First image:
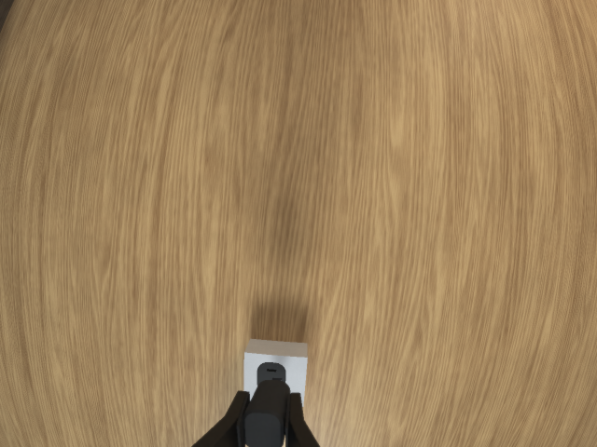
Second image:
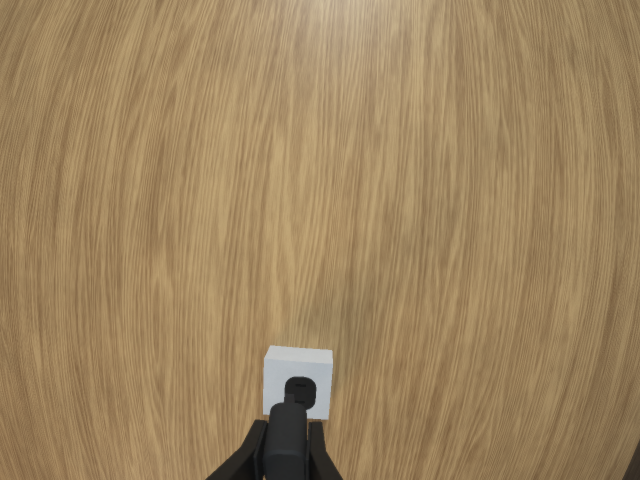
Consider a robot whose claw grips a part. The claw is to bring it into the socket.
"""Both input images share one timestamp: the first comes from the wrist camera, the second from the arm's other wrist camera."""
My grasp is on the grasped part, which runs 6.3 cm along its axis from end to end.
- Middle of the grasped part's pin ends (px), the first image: x=277, y=387
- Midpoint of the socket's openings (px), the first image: x=271, y=377
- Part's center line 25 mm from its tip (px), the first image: x=272, y=402
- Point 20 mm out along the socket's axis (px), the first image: x=268, y=391
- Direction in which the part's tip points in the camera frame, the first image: [0.06, 0.10, 0.99]
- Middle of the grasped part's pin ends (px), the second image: x=290, y=402
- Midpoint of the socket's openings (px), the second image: x=300, y=393
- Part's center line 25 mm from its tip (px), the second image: x=288, y=426
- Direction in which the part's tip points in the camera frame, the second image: [-0.04, -0.12, 0.99]
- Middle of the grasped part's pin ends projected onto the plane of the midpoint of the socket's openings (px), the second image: x=291, y=393
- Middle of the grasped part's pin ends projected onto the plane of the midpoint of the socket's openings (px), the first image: x=278, y=378

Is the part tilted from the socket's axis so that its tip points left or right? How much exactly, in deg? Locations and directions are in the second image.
Left, 3.8°

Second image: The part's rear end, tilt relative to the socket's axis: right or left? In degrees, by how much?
Right, 3.8°

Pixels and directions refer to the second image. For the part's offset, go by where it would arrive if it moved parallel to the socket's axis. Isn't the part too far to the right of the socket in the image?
No

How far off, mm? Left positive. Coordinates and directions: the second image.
5.4 mm

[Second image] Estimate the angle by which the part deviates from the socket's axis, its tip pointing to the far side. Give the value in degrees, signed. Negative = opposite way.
-5.8

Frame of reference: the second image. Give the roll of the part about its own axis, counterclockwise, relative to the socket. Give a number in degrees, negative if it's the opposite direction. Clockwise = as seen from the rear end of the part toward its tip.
3.8

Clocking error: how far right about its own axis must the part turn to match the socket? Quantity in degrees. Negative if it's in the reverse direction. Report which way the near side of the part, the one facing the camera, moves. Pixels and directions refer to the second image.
3.8
